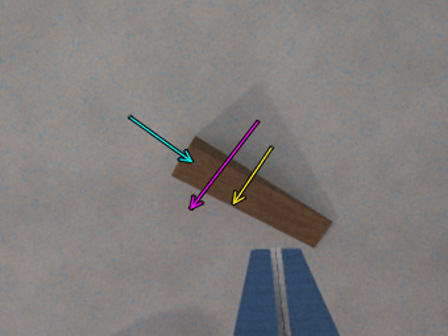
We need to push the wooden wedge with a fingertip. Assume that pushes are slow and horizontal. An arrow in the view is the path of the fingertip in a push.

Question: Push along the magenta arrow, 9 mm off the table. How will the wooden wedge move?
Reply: It slides, and turns counterclockwise by about 45° (seen from above).
